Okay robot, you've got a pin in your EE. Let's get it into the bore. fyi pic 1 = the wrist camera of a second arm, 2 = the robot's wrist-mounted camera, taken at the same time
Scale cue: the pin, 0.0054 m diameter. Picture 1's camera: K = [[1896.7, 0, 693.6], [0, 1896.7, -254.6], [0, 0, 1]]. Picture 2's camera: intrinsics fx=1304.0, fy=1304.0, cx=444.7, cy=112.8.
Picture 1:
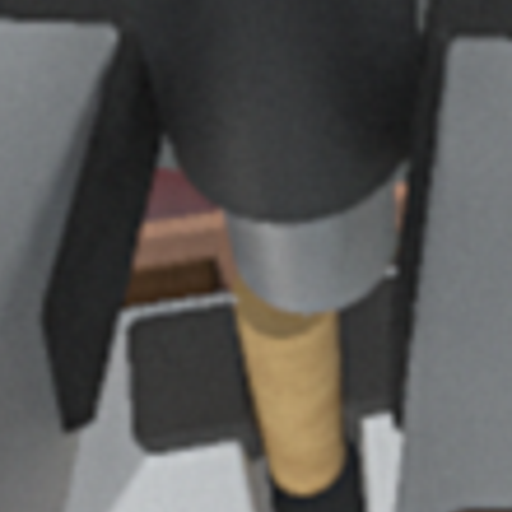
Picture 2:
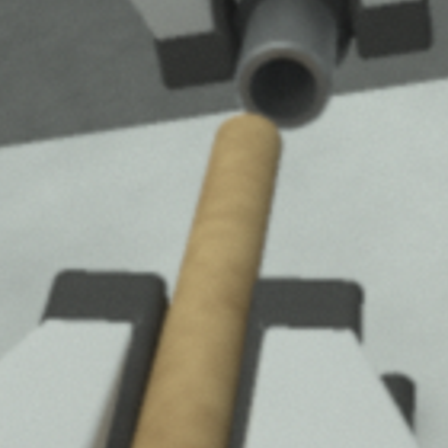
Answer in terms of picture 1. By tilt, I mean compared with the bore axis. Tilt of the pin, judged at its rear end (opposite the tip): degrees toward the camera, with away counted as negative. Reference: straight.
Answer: -7°
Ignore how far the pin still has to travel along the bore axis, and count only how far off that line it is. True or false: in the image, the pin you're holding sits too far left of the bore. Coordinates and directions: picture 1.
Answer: True
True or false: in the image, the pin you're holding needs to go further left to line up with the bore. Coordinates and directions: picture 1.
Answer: False
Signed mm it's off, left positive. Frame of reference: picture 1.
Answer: 2.0 mm
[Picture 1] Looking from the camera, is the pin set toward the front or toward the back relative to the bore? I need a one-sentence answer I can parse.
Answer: It is set toward the back.
